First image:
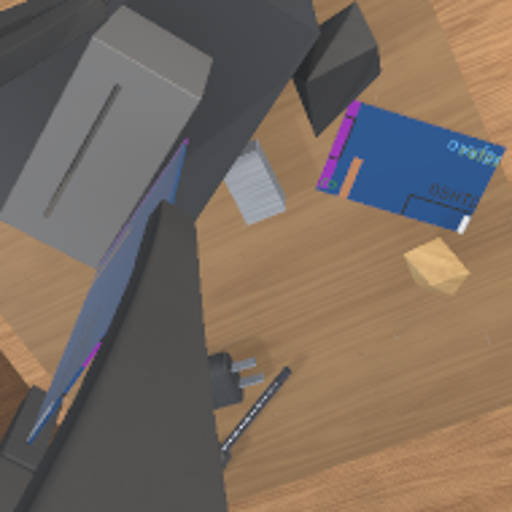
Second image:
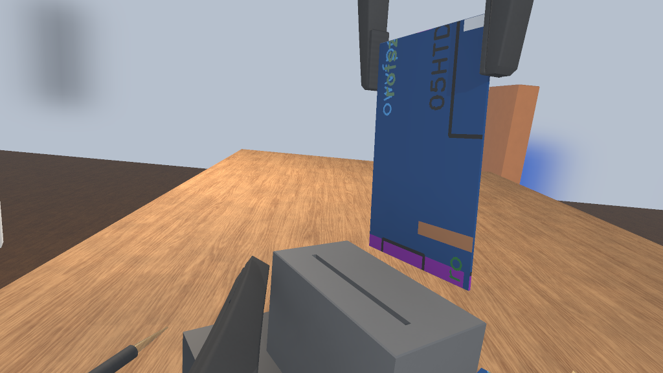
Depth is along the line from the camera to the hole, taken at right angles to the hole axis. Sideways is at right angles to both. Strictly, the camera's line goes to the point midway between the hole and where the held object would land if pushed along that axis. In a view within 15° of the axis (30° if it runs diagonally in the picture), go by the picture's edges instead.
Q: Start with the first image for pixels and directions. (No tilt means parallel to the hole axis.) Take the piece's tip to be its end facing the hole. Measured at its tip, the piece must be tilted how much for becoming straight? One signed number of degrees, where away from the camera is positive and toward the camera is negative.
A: -6°

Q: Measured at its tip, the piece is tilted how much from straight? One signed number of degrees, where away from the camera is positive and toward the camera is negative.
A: +6°

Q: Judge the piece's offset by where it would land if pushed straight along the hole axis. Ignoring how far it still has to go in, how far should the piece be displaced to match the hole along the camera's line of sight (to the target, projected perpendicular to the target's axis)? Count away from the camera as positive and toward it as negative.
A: -4 mm

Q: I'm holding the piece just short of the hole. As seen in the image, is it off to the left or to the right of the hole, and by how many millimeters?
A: To the right, 25 mm

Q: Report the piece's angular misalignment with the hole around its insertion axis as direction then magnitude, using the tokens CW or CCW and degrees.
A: CW 3

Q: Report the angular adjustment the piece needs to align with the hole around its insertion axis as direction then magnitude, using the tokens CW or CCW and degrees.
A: CCW 3

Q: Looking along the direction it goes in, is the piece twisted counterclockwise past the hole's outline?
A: No.
